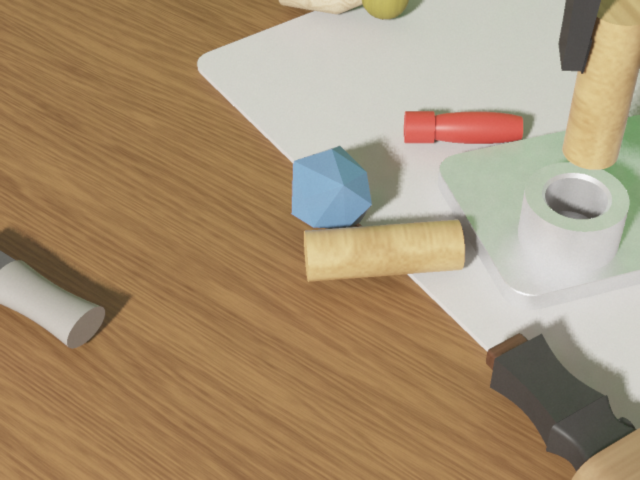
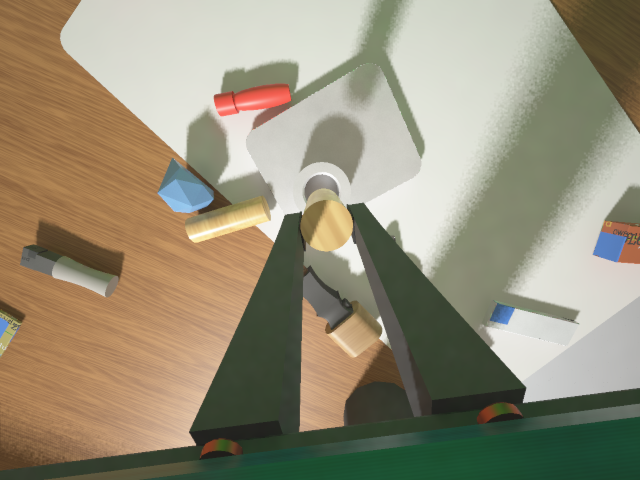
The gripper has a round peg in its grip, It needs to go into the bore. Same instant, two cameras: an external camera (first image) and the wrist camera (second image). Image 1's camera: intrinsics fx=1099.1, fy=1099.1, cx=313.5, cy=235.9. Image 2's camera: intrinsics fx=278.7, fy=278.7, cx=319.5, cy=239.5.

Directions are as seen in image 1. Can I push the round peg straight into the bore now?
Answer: Not yet. Shift the round peg 5.6 mm further from the camera. Then slide it straight in.
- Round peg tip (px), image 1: (590, 151)
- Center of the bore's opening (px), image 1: (576, 195)
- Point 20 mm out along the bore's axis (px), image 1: (585, 157)
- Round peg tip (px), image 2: (323, 205)
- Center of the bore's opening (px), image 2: (321, 192)
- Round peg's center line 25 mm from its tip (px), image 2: (324, 211)
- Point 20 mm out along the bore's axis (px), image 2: (322, 194)
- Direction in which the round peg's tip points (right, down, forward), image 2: [-0.01, -0.25, 0.97]
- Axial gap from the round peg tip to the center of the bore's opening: 27.6 mm
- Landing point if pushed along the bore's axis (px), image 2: (322, 200)
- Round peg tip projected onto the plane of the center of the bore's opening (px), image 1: (578, 205)
